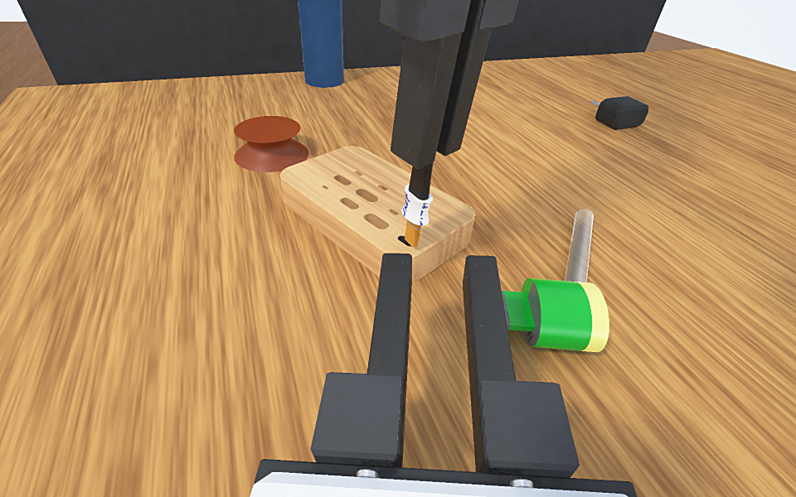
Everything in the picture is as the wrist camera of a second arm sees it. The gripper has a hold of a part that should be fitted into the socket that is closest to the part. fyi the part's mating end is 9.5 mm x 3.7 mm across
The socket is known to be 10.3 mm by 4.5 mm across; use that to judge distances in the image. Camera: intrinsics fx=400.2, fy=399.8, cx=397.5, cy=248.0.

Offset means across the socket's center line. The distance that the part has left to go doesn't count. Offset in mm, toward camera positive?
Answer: 5.0 mm
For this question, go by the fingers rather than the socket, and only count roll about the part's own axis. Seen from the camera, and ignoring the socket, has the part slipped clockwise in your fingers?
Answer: Yes
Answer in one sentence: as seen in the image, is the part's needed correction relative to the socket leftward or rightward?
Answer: Its needed correction is leftward.
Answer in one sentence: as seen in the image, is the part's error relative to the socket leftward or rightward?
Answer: Its error is rightward.
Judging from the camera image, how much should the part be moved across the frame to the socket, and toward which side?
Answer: 2.9 mm toward the left
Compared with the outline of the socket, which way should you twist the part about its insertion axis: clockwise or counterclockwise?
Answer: Twist it counterclockwise.
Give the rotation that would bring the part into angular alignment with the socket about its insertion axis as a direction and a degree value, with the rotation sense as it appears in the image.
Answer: anticlockwise 9.8 deg
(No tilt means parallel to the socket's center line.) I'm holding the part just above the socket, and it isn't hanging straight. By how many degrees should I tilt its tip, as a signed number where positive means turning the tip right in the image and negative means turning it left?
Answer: 2.1°
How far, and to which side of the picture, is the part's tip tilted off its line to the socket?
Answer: 2.1° to the left
